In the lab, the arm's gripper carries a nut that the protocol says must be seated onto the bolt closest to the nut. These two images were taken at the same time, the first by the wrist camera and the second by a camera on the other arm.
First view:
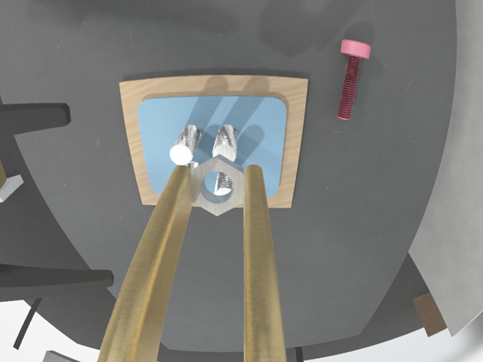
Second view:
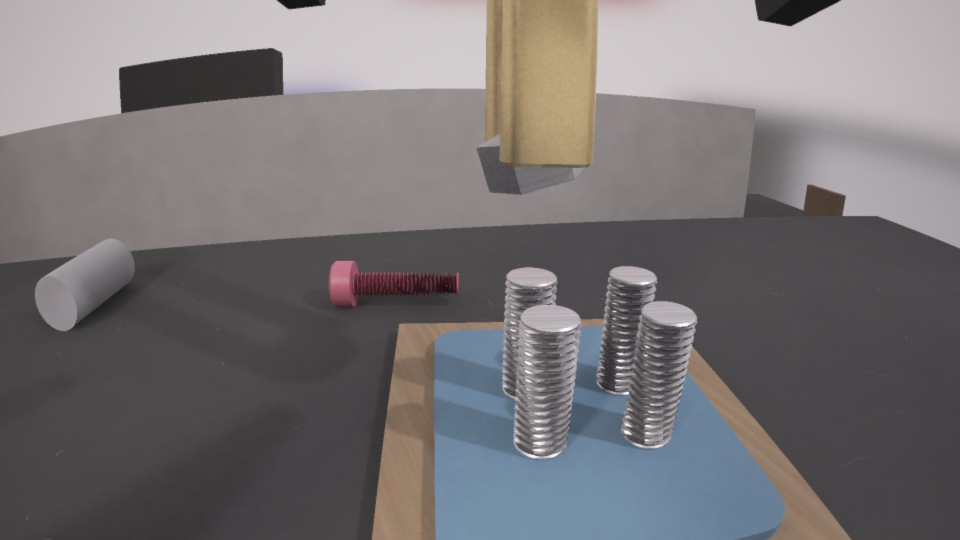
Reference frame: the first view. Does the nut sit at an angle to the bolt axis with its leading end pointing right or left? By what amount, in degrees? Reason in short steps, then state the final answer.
Leading end at [219, 180]
10 mm back along its center line: [217, 185]
If it were straight, that would be at [217, 191]
The difference has a component of 1.2 px left
At about 2.0 px/mm, that's 1.2 / 2.0 = 0.6 mm
Its back end leans asin(0.6 / 10) = 3° that way, so its leading end points right
So: 3° right
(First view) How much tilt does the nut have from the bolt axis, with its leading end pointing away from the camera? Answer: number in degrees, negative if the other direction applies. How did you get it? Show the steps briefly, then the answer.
If it were straight, the nut would be seen about 32° from end-on
It's seen about 16° from end-on
Its back end leans 32 - 16 = 16° toward the camera, so its leading end points away from the camera
So: 16
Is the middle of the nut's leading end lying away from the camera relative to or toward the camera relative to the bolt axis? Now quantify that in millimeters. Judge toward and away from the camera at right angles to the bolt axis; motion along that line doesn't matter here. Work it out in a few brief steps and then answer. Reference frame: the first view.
The first view: leading end at [219, 180], bolt at [224, 155]
The second view: leading end at [539, 178], bolt at [531, 275]
Let g be the gap along the axis, d the offset away from the first view's camera, and s the offset to the right in the first view
s ≈ -0.4 mm
In the first view it looks 13.9 mm out along the axis: 0.44 g + 0.9 d = 13.9
In the second view it looks 27.8 mm out along the axis: 0.94 g + 0.01 d + 0.35 s = 27.8
Solving: g = 29.7 mm, d = 0.9 mm
So: 0.9 mm away
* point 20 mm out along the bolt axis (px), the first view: [221, 170]
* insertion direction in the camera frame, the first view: [0.00, -0.53, 0.85]
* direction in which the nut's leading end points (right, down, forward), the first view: [0.00, -0.26, 0.97]
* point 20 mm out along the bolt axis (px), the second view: [534, 211]
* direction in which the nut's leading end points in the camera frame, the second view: [0.28, 0.89, 0.36]
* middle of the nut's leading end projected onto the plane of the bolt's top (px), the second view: [534, 276]
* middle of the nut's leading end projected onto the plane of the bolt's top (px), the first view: [223, 156]
